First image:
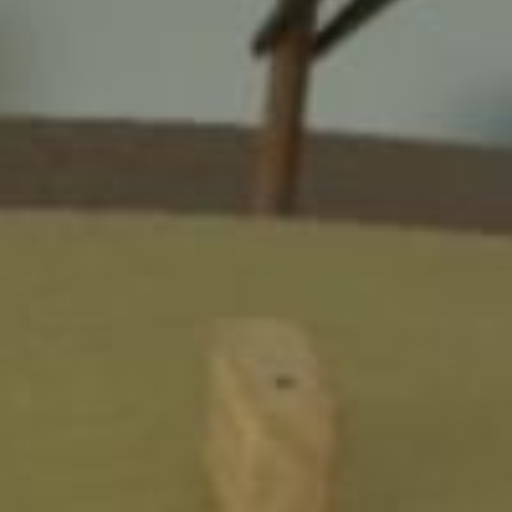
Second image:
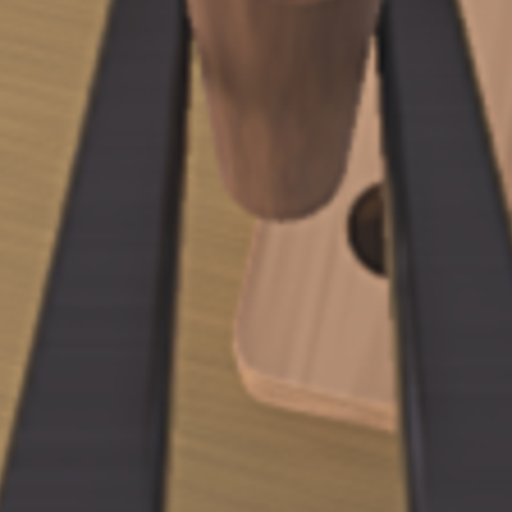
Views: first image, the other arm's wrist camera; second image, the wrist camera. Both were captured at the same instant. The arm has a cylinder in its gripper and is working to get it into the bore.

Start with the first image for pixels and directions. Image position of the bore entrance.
(292,382)
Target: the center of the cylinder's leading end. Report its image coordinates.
(273,208)
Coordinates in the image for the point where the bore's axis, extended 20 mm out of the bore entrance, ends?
(302,302)
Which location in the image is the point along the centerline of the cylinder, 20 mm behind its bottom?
(283,121)
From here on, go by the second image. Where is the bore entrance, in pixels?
(397,228)
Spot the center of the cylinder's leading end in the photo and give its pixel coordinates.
(282,157)
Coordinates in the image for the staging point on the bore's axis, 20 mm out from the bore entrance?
(412,192)
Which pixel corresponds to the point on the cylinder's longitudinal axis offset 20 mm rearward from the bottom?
(283,95)
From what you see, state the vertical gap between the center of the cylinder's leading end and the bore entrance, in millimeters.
43
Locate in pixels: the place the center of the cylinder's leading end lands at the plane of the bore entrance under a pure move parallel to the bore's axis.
(281,243)
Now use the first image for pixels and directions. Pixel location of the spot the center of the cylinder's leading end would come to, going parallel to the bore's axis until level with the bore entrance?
(253,387)
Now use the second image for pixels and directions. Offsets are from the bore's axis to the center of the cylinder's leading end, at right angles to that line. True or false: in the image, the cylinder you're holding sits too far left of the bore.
True
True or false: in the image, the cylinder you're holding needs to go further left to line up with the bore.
False
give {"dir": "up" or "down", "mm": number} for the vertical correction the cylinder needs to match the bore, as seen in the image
{"dir": "up", "mm": 1}
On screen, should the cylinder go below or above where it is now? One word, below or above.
above
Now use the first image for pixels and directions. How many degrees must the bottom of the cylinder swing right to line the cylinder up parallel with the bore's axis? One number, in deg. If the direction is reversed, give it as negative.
0
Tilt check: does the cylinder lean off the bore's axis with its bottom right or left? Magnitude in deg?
0°
